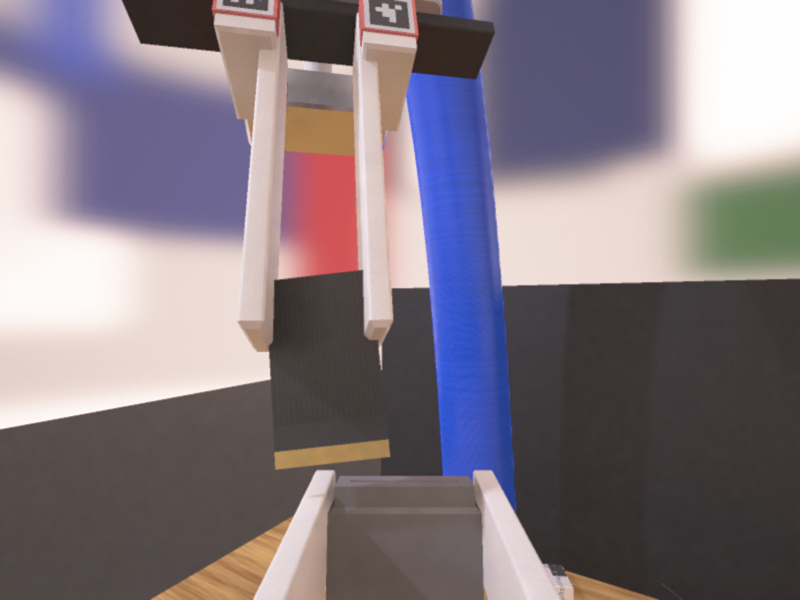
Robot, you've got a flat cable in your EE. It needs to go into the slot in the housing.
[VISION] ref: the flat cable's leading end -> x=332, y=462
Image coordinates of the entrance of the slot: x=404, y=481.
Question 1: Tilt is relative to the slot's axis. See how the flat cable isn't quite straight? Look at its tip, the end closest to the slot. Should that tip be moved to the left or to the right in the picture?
Left

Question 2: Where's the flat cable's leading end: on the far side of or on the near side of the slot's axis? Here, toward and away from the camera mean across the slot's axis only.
near side

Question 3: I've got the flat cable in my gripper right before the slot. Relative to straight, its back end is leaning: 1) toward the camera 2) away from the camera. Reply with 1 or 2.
2

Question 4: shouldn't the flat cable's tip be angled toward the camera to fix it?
no

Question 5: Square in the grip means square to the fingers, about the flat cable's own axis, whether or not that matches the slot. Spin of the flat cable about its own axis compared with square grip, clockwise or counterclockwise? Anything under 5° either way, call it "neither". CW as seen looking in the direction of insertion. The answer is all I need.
clockwise

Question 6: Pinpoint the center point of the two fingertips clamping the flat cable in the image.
x=318, y=340

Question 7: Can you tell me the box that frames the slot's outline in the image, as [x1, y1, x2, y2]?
[351, 480, 457, 481]

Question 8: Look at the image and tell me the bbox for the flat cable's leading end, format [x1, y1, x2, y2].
[278, 456, 387, 469]

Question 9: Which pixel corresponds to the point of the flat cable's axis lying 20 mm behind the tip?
x=326, y=379

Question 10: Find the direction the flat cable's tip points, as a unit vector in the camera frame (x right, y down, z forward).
[0.11, 0.98, -0.17]

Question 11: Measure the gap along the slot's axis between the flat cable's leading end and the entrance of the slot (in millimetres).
8.1

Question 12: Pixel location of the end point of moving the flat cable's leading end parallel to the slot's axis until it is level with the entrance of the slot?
x=332, y=498

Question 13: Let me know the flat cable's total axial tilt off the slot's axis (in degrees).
7
